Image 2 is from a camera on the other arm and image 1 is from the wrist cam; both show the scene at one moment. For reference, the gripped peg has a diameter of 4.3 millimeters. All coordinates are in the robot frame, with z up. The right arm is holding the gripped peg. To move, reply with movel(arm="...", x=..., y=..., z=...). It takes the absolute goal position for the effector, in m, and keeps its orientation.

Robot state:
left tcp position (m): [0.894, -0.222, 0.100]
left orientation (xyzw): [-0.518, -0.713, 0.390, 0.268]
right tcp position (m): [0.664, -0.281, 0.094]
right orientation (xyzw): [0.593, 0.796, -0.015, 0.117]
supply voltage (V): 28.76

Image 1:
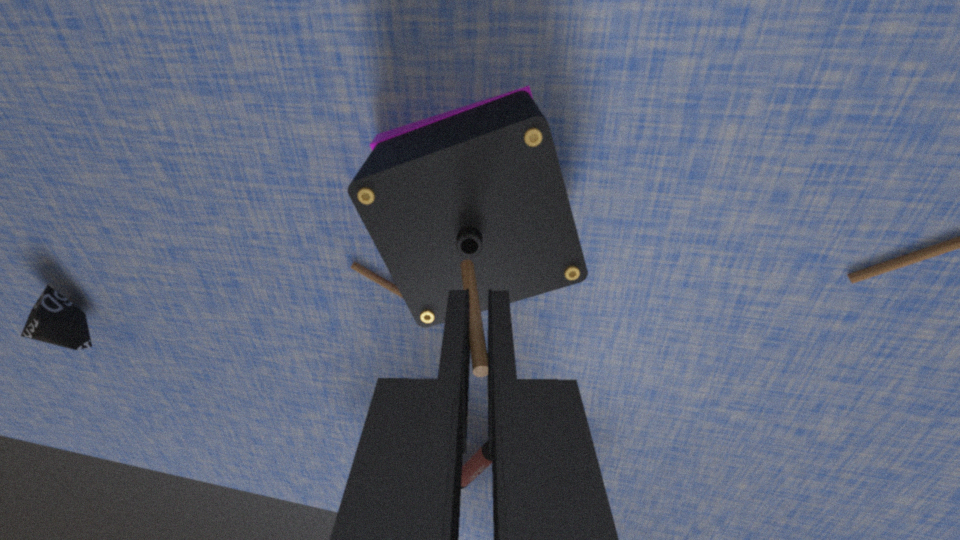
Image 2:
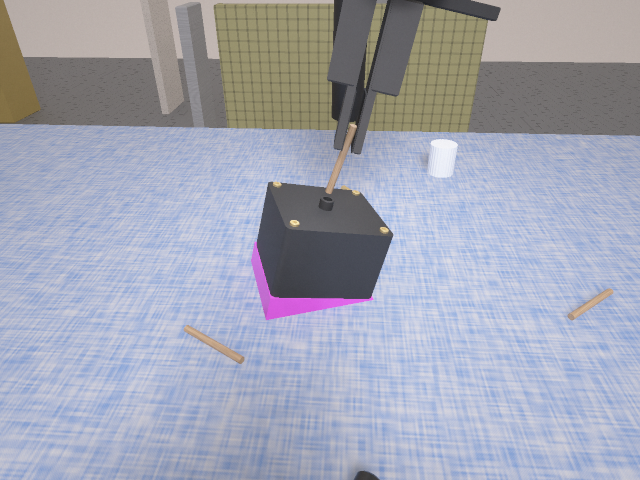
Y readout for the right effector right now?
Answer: -0.281
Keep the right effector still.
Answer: movel(arm="right", x=0.664, y=-0.281, z=0.094)
